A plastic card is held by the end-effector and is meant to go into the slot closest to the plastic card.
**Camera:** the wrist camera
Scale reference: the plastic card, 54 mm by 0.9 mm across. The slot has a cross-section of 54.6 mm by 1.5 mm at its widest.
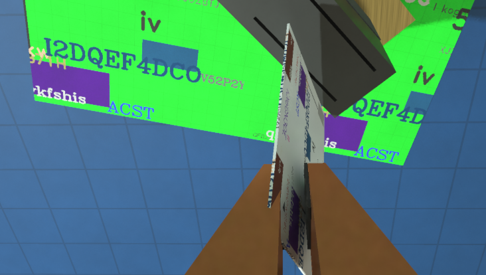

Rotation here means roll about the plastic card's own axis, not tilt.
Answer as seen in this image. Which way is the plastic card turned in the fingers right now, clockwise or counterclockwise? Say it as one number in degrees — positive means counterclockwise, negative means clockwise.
17
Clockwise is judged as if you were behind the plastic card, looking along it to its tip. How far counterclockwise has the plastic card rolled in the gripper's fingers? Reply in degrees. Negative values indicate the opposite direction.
17
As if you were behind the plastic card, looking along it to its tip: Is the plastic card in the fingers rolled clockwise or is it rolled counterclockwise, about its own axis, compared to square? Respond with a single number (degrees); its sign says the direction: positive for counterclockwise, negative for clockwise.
17
